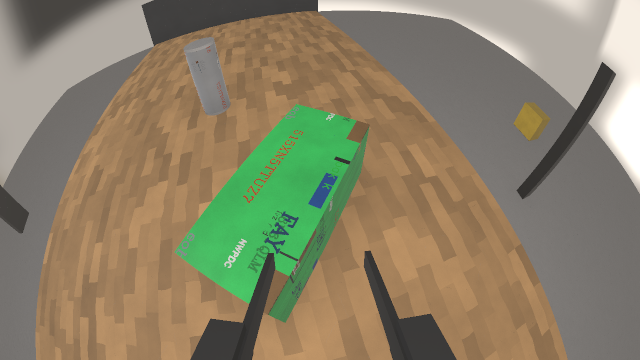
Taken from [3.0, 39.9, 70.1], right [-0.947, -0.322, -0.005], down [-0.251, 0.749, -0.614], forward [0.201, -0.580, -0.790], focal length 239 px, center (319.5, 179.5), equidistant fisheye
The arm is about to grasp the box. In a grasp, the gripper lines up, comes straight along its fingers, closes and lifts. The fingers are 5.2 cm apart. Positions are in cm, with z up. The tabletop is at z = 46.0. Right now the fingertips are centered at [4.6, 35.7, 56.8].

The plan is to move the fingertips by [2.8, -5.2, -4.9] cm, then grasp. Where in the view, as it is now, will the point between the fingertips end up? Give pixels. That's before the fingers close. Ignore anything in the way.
[308, 214]

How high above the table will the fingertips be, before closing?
5.9 cm

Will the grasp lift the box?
No
